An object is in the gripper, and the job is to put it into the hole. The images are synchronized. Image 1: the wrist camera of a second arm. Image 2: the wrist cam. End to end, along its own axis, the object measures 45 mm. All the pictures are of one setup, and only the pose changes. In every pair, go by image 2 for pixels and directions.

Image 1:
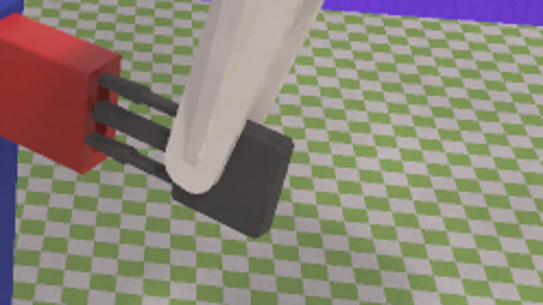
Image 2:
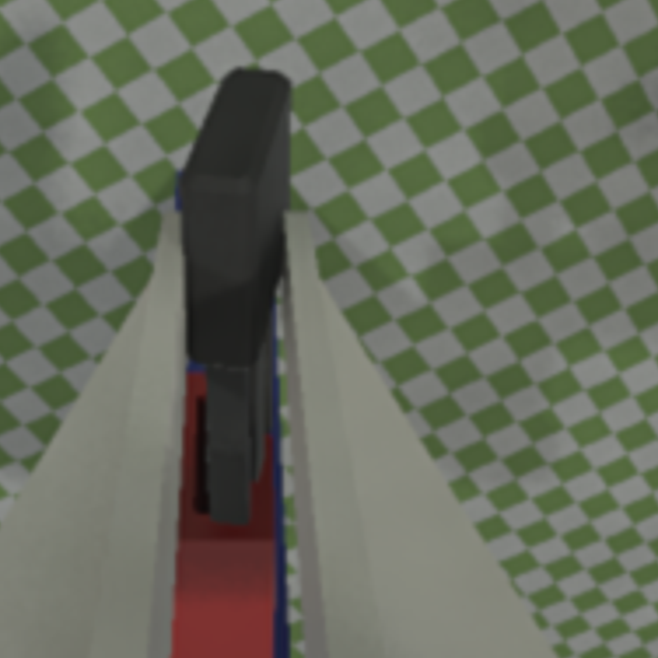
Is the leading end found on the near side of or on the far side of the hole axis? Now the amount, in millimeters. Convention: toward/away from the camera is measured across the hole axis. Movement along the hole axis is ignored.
near side, 3.5 mm

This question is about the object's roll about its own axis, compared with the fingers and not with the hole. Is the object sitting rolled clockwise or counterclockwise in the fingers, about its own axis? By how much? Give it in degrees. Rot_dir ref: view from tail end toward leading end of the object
clockwise, 11°

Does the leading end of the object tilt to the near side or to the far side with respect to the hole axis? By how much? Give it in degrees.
near side, 2°

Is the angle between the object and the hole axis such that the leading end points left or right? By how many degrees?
right, 1°

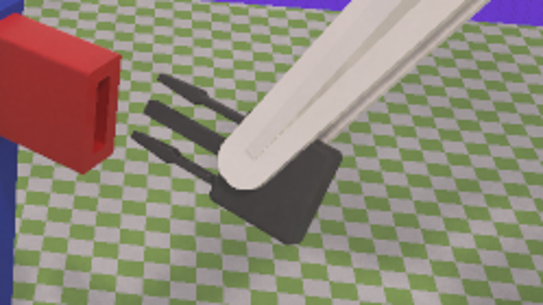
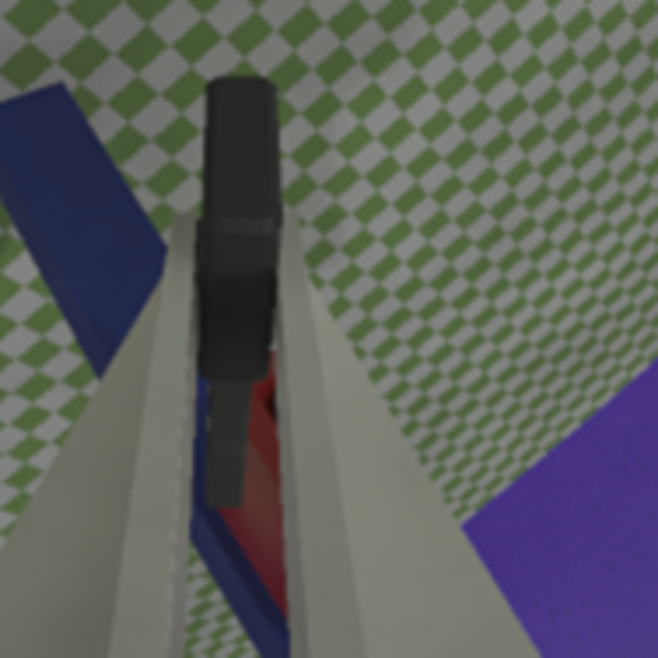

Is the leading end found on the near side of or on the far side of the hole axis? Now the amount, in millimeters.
near side, 5.3 mm

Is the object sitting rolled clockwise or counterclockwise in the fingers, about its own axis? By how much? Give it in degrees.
0°

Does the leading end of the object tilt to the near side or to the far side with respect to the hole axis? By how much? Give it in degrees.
near side, 6°

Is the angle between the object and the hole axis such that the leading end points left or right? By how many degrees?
left, 2°

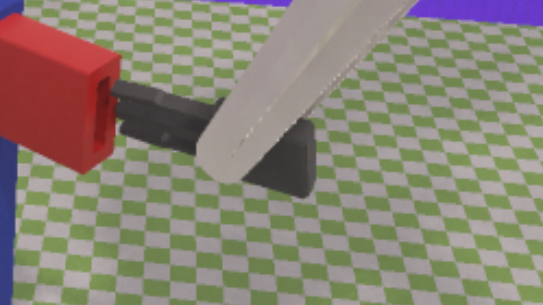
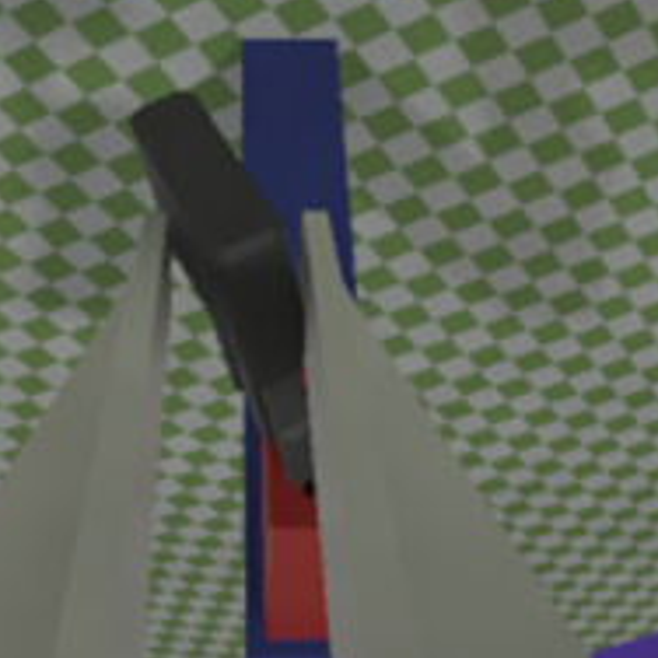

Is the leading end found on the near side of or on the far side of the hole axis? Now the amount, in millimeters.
near side, 0.8 mm

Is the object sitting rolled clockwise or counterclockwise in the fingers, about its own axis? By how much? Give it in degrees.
counterclockwise, 25°

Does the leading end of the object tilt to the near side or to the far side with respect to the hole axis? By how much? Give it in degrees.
far side, 2°

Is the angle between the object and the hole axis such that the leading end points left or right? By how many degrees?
right, 10°

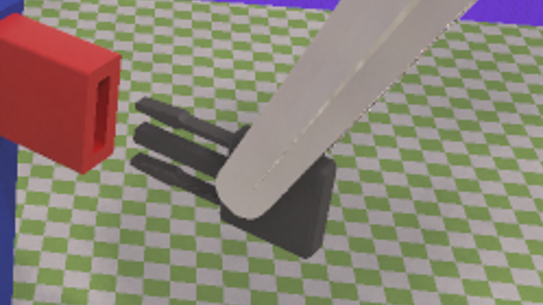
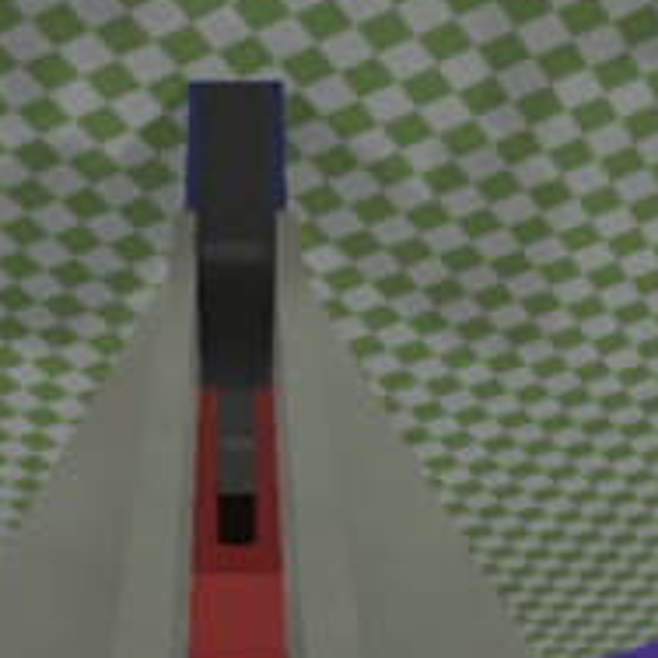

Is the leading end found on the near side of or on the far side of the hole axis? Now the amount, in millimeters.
0.0 mm

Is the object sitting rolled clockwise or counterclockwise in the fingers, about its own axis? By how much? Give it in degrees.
0°

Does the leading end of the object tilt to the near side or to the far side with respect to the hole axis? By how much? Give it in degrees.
0°

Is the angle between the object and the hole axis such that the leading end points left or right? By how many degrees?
0°
